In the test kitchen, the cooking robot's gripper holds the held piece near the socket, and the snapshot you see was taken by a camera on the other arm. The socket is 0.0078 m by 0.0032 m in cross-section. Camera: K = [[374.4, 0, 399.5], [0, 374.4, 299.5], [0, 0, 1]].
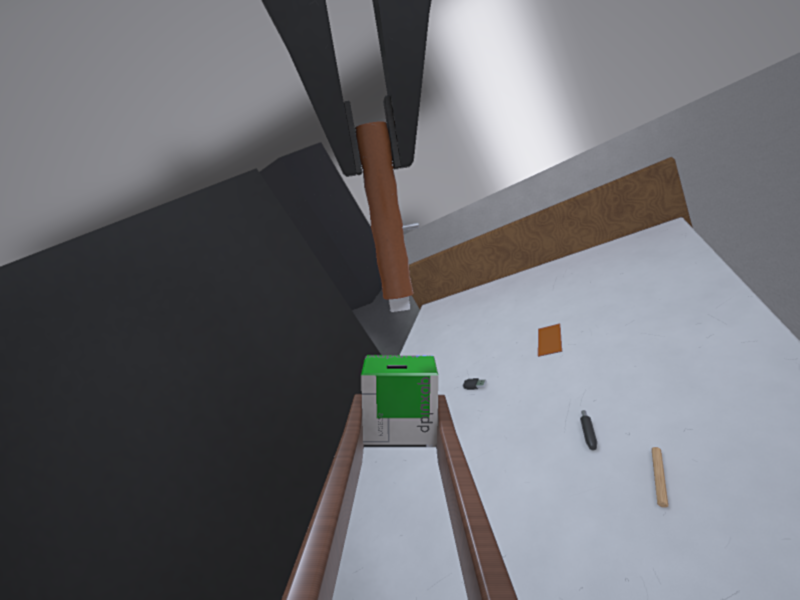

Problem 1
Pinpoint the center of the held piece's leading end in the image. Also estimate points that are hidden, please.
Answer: [400, 309]
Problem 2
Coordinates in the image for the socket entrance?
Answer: [397, 367]
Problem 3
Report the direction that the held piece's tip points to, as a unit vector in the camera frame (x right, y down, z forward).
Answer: [0.16, 0.96, 0.24]
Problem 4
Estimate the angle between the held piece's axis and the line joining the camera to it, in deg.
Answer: 74.3
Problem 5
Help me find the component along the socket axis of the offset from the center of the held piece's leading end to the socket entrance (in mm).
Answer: 21.9
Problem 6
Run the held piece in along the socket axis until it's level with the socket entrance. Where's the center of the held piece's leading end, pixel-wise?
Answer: [400, 362]
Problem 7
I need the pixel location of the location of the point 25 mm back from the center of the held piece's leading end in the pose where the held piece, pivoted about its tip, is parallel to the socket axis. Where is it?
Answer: [400, 244]
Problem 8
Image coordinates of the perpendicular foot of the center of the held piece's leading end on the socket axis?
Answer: [396, 313]
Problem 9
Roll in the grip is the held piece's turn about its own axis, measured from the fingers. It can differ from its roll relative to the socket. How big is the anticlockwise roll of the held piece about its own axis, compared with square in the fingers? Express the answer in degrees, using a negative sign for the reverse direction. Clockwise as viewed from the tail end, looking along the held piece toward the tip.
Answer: -8.0
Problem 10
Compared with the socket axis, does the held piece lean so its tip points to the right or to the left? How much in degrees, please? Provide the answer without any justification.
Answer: 9.0° right
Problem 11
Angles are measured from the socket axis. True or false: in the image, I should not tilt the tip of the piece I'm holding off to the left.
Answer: False
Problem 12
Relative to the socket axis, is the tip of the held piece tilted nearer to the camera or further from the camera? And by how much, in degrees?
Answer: 0.4° nearer
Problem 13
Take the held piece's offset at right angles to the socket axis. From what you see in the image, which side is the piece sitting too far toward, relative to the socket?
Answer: The right
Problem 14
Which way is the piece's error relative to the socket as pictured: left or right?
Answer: Right
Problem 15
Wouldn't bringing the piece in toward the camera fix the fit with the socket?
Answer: Yes
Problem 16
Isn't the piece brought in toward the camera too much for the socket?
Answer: No
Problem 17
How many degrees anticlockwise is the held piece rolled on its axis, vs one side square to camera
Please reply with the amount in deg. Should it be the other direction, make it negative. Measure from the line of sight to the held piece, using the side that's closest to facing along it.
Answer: -4.0
